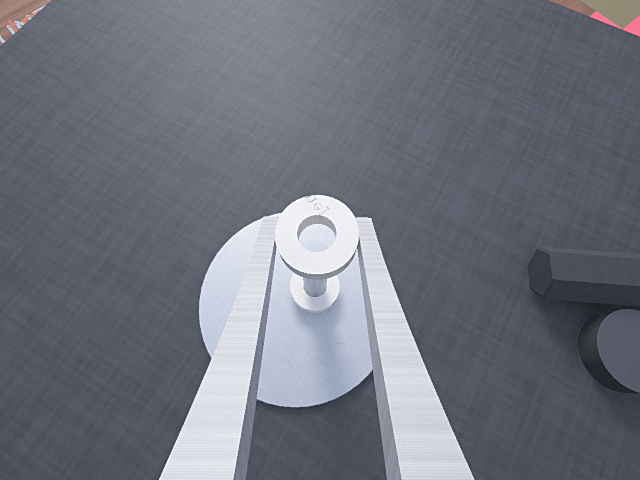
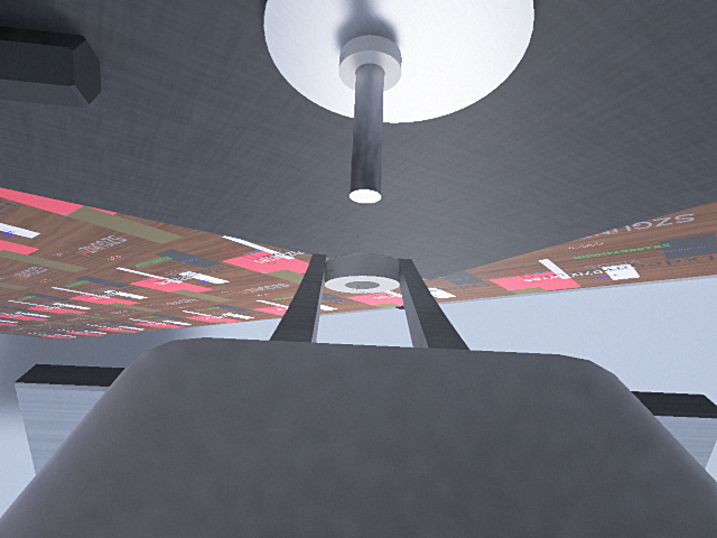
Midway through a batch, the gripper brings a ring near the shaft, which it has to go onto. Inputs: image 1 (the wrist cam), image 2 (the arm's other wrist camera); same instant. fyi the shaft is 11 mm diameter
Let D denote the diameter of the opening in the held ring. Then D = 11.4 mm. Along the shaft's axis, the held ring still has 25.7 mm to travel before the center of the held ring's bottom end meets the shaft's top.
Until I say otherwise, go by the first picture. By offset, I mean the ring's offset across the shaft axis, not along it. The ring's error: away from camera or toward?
Toward the camera.
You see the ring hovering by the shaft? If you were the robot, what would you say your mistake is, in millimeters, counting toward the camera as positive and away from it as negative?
+3.6 mm
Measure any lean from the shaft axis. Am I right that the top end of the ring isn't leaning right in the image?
Yes
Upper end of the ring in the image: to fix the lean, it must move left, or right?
right
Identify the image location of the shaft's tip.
[315, 254]
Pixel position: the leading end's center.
[317, 241]
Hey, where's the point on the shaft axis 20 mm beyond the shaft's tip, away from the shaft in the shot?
[316, 236]
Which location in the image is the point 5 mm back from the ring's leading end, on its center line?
[317, 235]
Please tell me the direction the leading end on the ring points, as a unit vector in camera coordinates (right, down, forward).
[0.03, 0.35, 0.94]
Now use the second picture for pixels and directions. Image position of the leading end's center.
[362, 263]
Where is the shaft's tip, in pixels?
[365, 196]
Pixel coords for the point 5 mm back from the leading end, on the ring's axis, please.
[362, 278]
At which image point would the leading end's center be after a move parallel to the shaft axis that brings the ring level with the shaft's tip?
[365, 192]
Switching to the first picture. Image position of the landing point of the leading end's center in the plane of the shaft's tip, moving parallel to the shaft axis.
[316, 264]
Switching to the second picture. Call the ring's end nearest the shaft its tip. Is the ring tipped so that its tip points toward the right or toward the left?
Its tip points toward the left.
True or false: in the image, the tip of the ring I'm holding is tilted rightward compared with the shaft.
False
